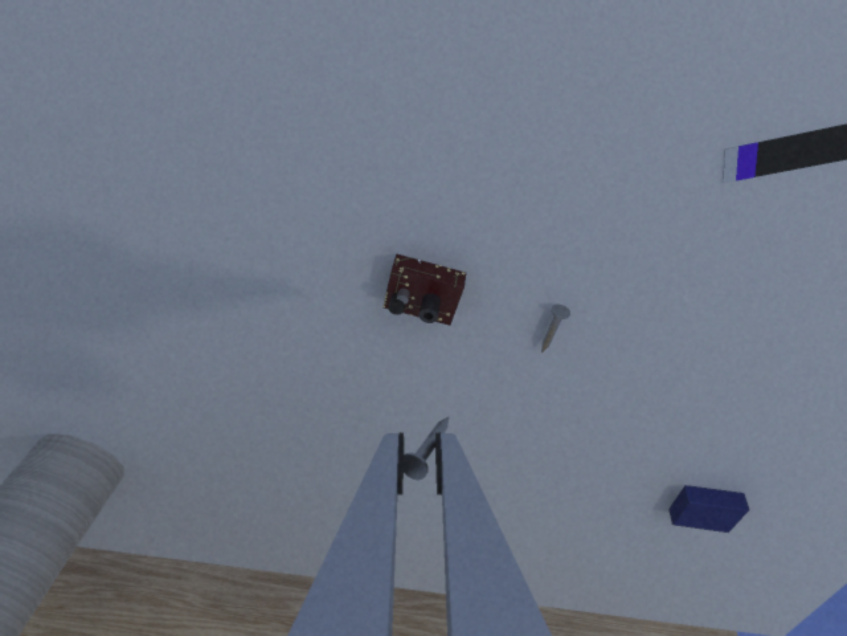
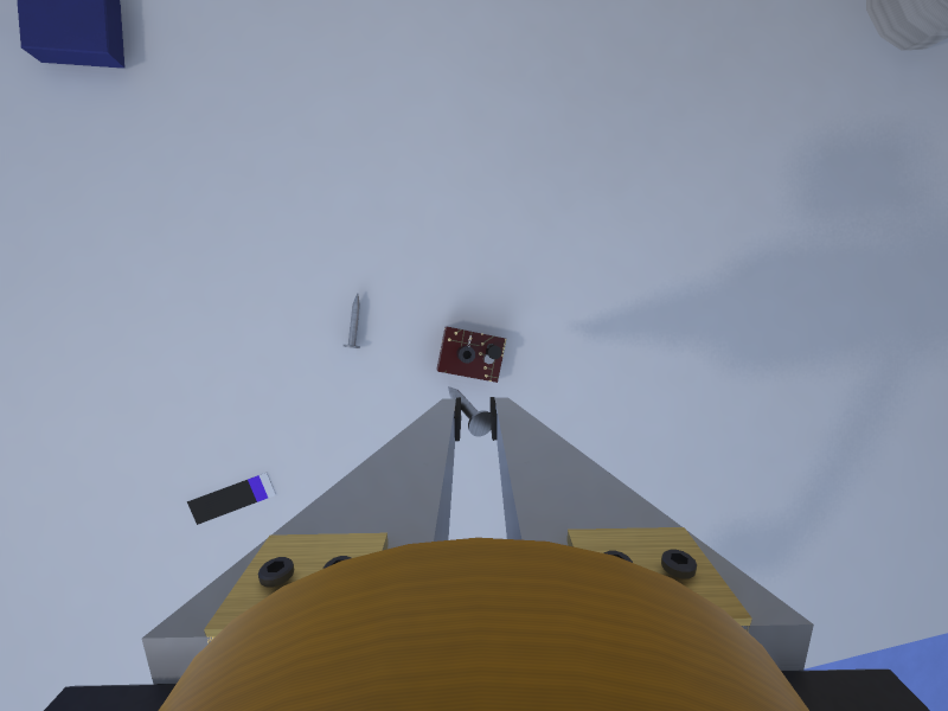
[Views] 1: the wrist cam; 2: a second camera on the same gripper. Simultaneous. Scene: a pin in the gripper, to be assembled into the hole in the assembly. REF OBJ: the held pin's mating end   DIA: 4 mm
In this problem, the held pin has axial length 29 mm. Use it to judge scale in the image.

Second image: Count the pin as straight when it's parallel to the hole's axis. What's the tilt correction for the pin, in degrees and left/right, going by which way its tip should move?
17° right
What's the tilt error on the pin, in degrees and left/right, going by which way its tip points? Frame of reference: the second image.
17° left
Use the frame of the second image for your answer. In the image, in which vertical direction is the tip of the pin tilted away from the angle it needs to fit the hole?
Up
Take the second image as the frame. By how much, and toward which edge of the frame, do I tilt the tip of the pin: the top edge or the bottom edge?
18° toward the bottom edge
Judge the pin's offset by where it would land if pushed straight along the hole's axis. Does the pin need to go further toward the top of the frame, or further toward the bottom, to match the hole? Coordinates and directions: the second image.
Further toward the top
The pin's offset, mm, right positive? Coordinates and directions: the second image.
-15 mm
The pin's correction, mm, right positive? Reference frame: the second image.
15 mm
